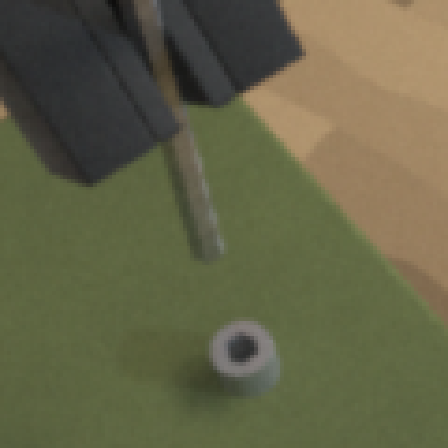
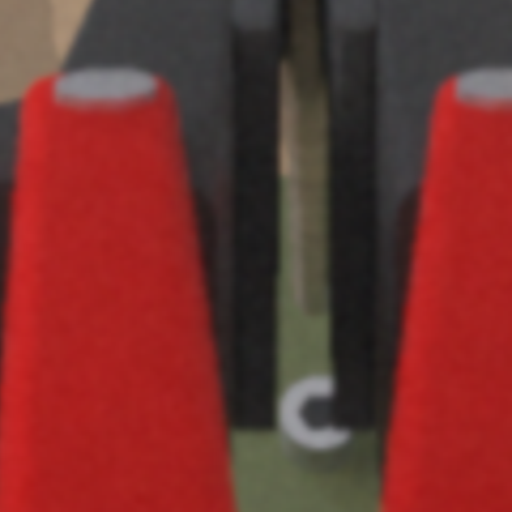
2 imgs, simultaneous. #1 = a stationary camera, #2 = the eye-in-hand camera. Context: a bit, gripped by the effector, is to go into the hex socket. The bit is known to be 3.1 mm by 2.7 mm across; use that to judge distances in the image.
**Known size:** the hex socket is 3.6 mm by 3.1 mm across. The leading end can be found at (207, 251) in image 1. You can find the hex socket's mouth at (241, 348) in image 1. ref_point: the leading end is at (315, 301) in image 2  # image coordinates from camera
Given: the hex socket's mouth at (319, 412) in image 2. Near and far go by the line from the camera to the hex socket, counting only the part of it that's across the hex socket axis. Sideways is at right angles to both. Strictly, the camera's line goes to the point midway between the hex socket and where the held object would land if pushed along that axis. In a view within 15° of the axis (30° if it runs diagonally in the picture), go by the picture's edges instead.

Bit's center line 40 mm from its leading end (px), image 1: (148, 37)
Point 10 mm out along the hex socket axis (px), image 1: (221, 299)
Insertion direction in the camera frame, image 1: [0.06, 0.47, 0.88]
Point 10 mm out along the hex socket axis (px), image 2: (320, 353)
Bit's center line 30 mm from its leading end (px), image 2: (305, 41)
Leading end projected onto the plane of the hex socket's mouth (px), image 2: (313, 414)
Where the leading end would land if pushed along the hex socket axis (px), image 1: (243, 344)

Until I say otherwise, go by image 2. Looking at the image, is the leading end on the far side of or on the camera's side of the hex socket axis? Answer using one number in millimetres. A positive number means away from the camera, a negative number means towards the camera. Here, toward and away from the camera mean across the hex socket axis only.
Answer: -0.2

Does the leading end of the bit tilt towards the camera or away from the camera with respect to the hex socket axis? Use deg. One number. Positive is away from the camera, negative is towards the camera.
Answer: -5

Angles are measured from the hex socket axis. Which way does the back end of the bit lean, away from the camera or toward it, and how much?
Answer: Away from the camera, 5 degrees.

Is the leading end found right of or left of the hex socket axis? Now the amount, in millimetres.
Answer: Left, 0.4 mm

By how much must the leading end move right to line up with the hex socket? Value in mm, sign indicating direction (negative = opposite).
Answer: 0.4

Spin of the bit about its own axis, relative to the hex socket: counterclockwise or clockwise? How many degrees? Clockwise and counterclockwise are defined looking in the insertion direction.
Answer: Unclear from this view: somewhere between 11 degrees clockwise and 18 degrees counterclockwise. I'd look again from closer, or from another side.

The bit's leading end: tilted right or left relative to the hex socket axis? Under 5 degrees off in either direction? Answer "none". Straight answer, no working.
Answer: none
